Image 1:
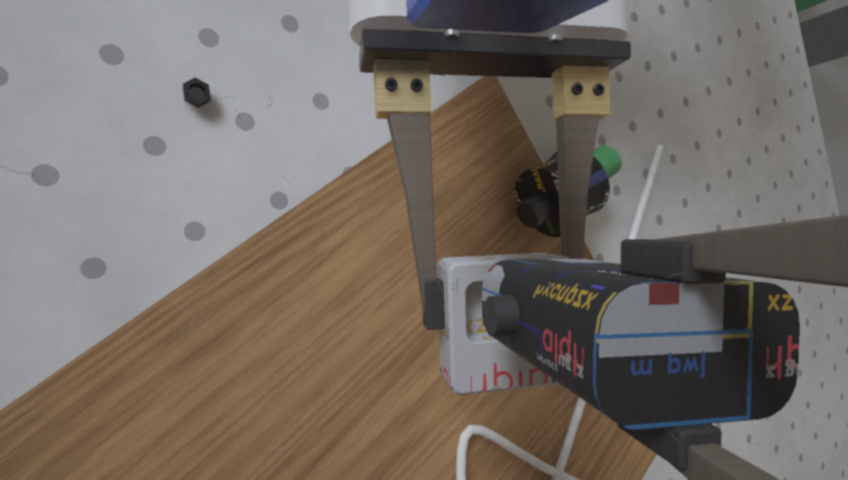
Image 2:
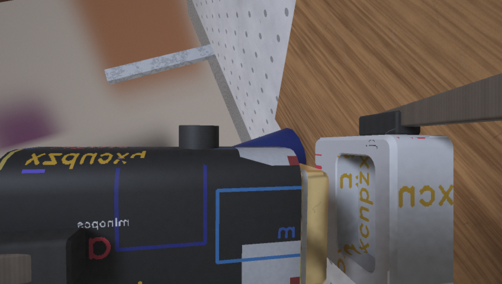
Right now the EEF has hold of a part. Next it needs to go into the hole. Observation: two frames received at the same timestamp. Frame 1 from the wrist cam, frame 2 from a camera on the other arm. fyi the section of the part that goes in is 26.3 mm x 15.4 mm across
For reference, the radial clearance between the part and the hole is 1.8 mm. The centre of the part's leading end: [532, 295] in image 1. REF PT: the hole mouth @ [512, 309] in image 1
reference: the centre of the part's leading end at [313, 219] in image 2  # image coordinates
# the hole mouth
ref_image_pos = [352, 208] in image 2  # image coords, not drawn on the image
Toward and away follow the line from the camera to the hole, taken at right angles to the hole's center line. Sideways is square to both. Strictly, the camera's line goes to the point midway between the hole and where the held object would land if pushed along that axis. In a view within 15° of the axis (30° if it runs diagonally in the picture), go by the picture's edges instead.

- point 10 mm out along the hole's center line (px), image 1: [525, 316]
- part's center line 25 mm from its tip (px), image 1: [579, 311]
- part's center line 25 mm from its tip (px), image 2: [210, 225]
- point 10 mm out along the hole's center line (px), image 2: [319, 209]
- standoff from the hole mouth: 15 mm
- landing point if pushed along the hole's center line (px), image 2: [368, 216]
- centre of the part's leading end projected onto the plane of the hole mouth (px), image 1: [512, 287]

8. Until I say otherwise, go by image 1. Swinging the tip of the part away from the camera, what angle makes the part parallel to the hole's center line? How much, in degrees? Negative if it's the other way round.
0

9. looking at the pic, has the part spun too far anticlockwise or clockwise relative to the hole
clockwise

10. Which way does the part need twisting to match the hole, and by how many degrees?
Counterclockwise, 3°

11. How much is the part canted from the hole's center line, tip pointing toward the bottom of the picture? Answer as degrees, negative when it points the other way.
1

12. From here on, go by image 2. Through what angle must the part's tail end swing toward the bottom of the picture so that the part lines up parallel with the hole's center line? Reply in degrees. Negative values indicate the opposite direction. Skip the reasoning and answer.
0
